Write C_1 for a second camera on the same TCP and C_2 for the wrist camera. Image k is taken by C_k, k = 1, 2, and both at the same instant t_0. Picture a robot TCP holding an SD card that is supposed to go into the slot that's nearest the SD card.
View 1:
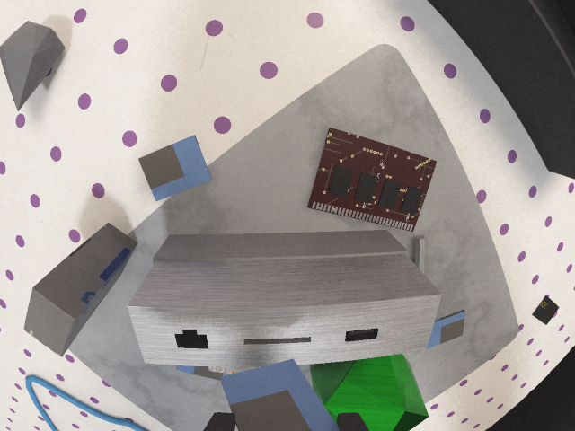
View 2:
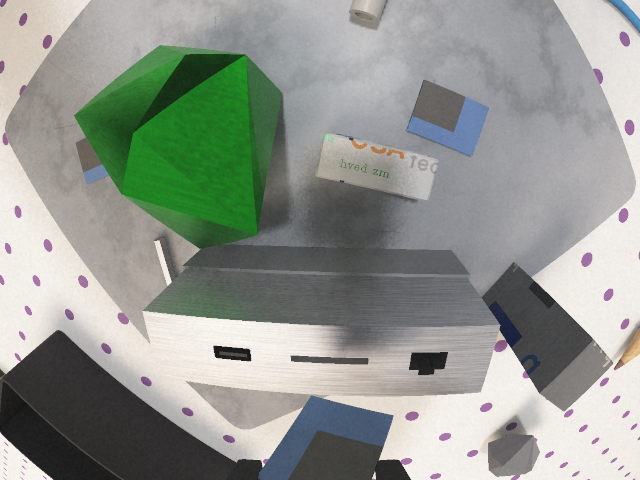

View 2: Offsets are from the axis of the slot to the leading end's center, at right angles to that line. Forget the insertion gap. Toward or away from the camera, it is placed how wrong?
Too far away from the camera

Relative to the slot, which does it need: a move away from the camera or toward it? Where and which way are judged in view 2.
toward

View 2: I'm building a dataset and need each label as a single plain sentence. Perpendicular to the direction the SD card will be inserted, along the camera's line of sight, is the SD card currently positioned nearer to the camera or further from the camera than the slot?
It is positioned further from the camera.

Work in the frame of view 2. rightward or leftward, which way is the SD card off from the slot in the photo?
rightward

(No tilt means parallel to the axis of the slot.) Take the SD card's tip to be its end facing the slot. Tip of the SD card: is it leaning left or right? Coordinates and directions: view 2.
Right.

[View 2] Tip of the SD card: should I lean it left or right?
Left.

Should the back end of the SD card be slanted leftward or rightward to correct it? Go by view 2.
It should be slanted rightward.
